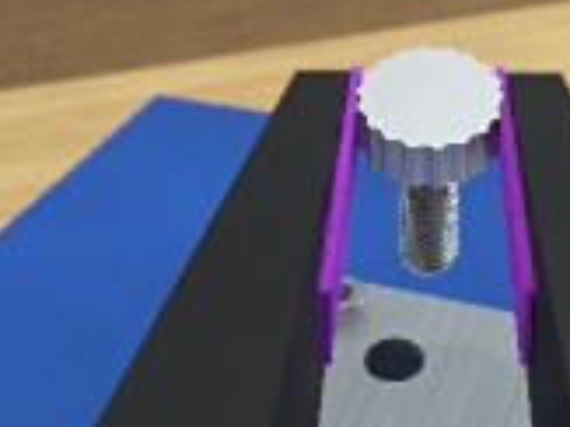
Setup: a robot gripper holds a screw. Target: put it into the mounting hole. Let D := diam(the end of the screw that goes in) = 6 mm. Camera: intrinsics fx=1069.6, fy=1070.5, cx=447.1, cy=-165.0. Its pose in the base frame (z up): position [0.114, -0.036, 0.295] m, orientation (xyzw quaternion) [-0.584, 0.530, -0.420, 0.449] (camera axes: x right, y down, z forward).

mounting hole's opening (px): [394, 359]
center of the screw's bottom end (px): [428, 253]
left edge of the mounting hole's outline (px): [363, 359]
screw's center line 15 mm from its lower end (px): [429, 150]
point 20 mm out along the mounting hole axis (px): [394, 198]
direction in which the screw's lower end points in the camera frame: [-0.02, 0.88, 0.47]
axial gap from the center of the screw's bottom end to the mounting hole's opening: 13.3 mm
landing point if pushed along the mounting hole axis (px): [426, 358]
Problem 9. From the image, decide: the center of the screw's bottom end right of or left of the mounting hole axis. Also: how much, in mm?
3.6 mm right
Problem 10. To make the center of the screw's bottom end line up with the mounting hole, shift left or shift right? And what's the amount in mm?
3.6 mm left
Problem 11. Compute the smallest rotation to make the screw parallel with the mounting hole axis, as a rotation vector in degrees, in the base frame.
[-2, 14, 0]
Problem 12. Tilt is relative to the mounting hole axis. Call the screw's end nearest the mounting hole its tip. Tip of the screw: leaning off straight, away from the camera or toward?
Away
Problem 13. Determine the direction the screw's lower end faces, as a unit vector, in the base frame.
[0.24, 0.03, -0.97]
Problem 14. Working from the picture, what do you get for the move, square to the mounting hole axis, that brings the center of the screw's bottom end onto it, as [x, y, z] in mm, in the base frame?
[-0.5, 3.6, 0.0]
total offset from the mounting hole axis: 3.6 mm
